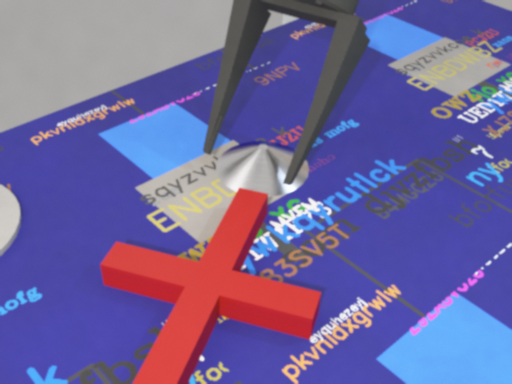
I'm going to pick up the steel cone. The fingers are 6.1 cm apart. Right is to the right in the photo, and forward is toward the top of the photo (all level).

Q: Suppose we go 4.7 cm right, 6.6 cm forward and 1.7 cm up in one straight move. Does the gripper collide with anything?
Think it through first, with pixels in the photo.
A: Path of the gripper's tip: (245, 168) to (309, 99)
Height above the table: 1.4 cm to 3.0 cm
Nothing is in the way.
Answer: No
